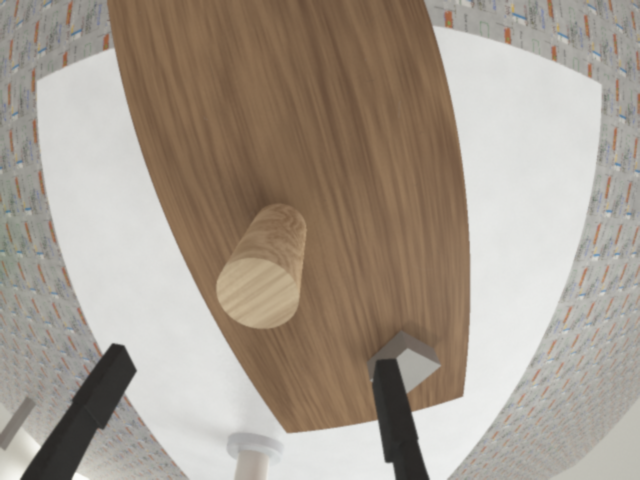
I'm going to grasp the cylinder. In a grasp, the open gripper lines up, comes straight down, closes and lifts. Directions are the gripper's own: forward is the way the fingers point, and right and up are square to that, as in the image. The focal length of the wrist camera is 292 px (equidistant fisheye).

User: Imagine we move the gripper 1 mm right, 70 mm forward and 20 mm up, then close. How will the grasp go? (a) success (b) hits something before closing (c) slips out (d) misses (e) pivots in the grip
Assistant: a

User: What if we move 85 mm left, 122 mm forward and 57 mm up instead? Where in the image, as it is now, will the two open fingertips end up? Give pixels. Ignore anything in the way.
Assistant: [112, 186] and [228, 175]

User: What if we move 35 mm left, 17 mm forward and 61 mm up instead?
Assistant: [59, 221] and [276, 211]

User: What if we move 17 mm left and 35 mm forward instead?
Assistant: [136, 312] and [327, 321]

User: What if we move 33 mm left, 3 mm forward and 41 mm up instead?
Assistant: [56, 273] and [282, 284]
